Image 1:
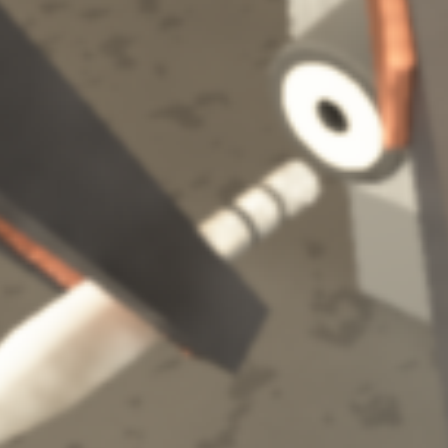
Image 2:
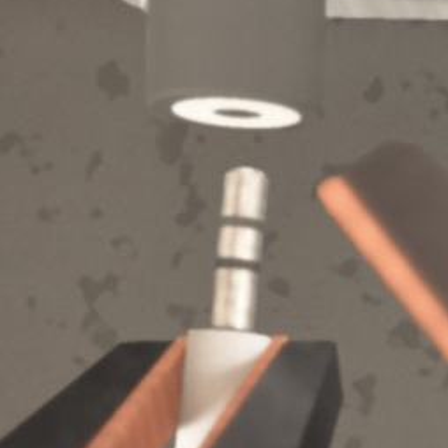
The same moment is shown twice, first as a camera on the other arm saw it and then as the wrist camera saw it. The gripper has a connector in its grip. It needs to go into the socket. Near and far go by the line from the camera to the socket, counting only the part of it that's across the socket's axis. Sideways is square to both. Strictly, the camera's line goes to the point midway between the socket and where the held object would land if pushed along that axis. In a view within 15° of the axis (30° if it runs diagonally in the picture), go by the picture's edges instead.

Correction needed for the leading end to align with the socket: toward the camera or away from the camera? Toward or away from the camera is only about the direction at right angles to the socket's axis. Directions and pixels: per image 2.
Toward
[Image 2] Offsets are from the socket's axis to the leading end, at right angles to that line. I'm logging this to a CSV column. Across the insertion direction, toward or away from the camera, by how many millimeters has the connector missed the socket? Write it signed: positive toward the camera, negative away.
-3.5
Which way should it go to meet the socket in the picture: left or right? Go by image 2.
Left
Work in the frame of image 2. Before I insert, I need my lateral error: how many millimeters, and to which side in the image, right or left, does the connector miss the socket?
0.9 mm, right
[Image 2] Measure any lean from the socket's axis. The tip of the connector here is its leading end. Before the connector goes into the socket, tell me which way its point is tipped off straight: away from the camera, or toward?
Away
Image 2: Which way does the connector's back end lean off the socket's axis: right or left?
Left
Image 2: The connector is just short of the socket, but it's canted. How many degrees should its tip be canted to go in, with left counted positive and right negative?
+4.9°
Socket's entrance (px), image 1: (332, 116)
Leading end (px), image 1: (305, 178)
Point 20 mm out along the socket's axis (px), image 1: (176, 258)
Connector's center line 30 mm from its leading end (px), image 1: (27, 380)
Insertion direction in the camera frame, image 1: [0.62, -0.42, 0.66]
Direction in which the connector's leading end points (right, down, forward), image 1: [0.68, -0.34, 0.65]
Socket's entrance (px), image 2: (237, 113)
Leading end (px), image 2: (247, 171)
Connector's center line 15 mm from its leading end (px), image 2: (229, 346)
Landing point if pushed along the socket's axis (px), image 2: (248, 123)
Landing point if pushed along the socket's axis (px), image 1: (334, 150)
